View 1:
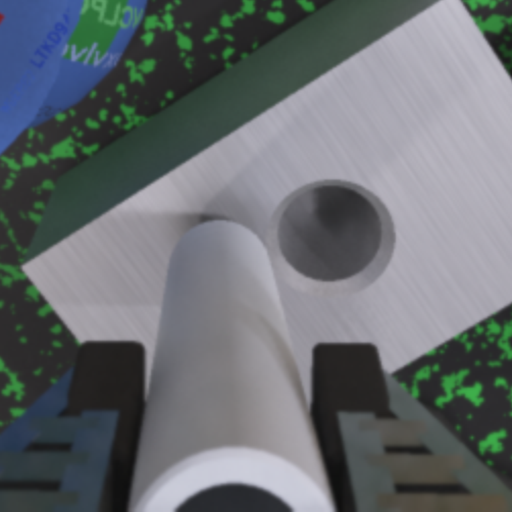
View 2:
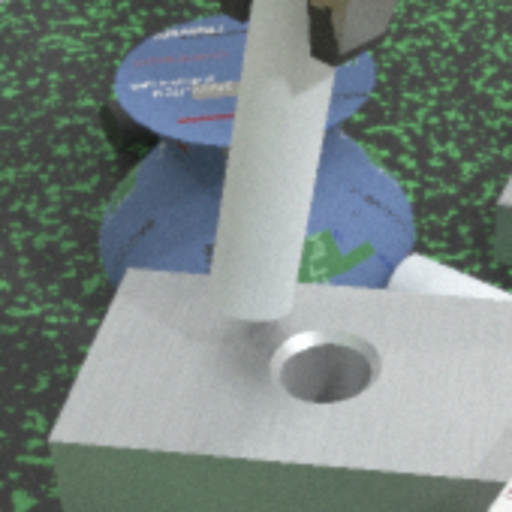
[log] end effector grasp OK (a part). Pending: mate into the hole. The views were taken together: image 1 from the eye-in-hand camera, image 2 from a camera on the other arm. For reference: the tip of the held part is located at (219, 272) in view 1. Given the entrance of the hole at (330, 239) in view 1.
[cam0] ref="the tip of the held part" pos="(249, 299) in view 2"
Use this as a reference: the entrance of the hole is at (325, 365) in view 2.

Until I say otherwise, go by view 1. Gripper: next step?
Tilt the part's back end 3° to the left and 15° further from the camera, pivoting on its tip. Move the part 18.2 mm to the right. Then slide it straight in.
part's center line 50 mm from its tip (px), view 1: (225, 397)
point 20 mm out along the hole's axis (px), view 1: (344, 308)
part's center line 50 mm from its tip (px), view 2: (291, 54)
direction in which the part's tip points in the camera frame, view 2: [-0.22, 0.87, 0.45]
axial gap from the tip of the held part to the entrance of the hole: 7.4 mm
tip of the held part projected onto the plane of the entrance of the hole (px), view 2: (252, 329)
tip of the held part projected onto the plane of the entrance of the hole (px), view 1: (220, 249)

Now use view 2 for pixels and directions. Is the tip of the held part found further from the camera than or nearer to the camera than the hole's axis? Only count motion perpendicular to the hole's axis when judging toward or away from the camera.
further
